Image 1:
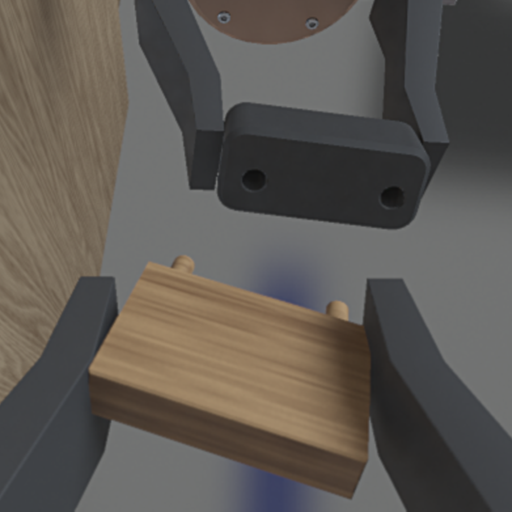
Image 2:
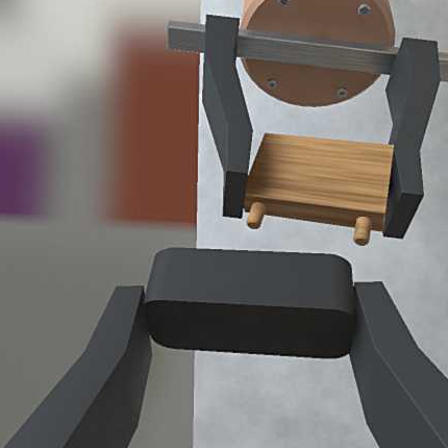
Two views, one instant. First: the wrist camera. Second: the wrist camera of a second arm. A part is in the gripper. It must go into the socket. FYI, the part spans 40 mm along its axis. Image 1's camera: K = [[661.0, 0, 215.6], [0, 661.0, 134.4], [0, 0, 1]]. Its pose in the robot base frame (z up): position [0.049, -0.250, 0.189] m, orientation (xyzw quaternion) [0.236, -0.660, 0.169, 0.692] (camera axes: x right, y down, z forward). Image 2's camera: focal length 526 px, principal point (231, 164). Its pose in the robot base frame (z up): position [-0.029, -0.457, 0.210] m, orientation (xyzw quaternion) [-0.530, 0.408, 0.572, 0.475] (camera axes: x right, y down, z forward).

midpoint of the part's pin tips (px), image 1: (259, 285)
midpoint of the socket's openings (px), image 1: (323, 189)
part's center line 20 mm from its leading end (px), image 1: (242, 349)
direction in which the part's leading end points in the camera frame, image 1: [0.22, -0.39, 0.89]
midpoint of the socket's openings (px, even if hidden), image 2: (250, 278)
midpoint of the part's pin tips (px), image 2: (305, 233)
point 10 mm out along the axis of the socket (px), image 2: (253, 247)
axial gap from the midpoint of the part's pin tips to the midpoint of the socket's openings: 24.7 mm
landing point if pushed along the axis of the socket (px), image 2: (304, 304)
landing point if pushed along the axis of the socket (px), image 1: (257, 221)

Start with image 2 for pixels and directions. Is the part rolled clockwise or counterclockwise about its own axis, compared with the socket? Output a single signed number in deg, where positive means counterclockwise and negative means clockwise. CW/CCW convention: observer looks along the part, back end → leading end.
-3.5

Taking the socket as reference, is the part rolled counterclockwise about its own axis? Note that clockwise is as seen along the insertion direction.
no

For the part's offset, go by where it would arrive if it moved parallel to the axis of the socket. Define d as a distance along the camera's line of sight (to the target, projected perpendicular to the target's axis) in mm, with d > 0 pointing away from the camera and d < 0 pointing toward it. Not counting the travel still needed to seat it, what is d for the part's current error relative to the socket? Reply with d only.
10.8

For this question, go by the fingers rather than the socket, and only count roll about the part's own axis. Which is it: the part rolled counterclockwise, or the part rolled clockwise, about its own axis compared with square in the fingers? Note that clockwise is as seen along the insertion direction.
clockwise

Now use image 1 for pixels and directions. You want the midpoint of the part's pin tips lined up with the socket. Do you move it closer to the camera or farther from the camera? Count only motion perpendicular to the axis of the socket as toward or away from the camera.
closer

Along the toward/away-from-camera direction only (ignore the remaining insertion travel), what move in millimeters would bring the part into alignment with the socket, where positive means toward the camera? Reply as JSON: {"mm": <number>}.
{"mm": 6.8}

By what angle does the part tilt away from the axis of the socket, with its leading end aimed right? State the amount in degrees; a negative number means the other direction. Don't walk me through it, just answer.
+10.6

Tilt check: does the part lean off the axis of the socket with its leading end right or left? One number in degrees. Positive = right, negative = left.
+10.6

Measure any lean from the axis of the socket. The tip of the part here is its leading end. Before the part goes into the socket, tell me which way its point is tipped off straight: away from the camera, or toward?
Away

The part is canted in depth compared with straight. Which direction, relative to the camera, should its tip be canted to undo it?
Toward the camera
